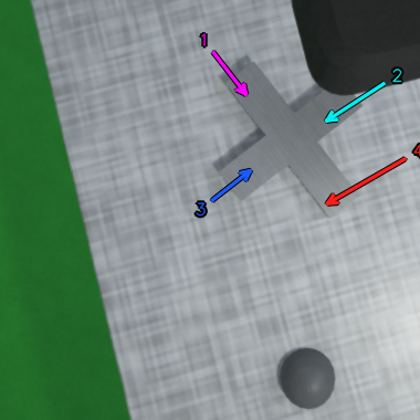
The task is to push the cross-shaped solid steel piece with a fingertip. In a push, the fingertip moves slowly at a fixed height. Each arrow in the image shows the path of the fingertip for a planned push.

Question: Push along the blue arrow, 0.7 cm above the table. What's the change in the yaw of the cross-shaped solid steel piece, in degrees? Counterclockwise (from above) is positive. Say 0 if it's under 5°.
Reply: 0
